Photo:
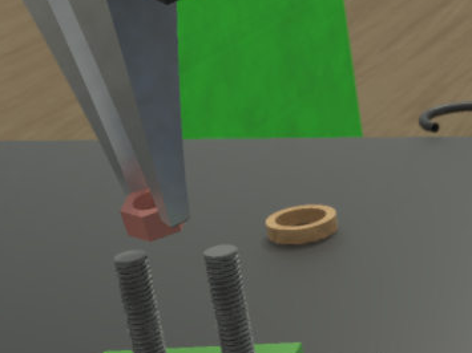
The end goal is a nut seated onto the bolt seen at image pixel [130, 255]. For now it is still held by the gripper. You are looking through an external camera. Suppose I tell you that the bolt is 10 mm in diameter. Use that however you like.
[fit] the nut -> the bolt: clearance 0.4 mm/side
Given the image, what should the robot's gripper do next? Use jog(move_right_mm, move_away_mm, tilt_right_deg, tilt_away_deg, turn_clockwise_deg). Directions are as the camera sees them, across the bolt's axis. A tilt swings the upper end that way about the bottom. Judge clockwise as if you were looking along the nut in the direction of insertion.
jog(-9.7, -3.4, 6, 10, 0)
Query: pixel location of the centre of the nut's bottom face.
x=158, y=225
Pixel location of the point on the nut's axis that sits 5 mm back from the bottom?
x=154, y=210
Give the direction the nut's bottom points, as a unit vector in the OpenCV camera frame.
[0.18, 0.83, 0.53]
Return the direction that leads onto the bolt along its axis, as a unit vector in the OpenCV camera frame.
[0.12, 0.92, 0.36]
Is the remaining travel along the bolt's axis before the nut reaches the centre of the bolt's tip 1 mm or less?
No
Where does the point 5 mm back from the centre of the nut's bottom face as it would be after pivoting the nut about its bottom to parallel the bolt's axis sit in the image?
x=155, y=208
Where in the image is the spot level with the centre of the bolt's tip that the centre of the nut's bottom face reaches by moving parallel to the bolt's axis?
x=162, y=245
